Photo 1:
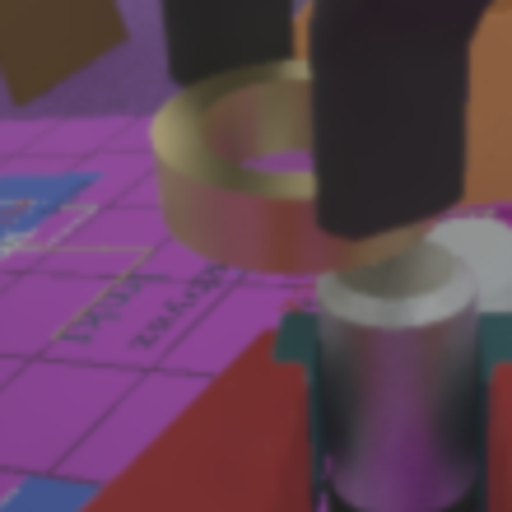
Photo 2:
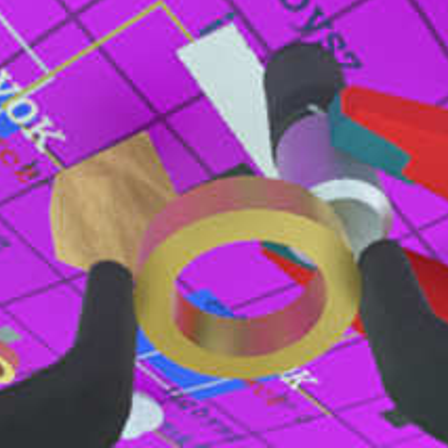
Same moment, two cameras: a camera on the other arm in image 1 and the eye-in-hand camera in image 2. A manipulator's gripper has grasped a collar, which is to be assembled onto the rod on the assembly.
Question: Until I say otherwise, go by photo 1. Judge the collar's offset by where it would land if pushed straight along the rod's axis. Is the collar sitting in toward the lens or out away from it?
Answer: out
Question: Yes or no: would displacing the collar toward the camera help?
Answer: Yes
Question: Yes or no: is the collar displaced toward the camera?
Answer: No
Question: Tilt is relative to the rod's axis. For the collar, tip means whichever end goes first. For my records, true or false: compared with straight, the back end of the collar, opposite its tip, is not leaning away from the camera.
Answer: True
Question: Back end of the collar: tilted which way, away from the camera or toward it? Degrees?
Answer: Toward the camera, 3°
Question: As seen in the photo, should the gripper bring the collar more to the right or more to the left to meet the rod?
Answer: It should bring it more to the right.
